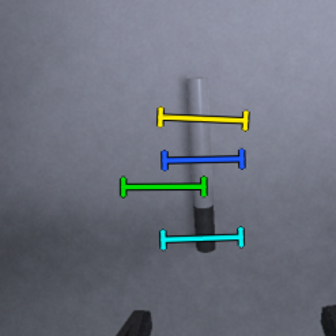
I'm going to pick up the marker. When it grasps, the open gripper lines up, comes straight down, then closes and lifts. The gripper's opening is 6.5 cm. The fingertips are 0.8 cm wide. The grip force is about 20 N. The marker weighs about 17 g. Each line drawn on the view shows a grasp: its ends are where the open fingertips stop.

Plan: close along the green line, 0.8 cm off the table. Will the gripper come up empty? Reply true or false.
true
